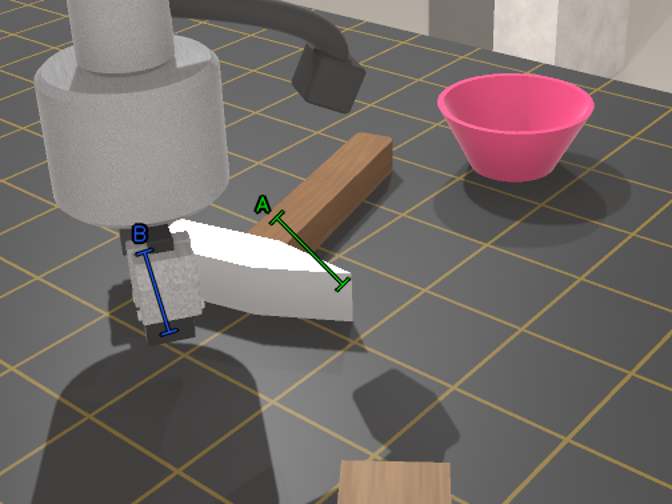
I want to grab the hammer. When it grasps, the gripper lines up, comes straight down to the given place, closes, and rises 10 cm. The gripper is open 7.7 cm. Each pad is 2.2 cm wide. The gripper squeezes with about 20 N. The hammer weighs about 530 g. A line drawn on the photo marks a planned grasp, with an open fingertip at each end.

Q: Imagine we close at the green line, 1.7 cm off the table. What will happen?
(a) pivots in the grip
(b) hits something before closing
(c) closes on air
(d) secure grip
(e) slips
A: b
